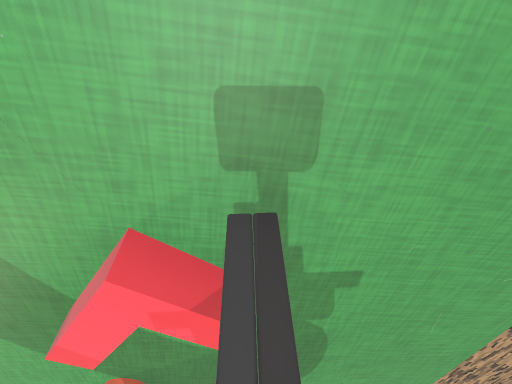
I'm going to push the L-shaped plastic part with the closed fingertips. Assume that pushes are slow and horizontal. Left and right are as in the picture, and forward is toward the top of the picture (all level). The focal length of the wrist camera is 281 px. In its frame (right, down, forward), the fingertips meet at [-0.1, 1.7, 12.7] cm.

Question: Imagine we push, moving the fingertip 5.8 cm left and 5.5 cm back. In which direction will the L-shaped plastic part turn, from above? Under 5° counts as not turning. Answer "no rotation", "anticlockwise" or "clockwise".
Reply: no rotation

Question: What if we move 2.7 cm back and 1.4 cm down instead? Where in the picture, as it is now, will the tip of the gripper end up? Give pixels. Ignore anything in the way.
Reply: [252, 245]

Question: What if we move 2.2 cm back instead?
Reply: [253, 261]
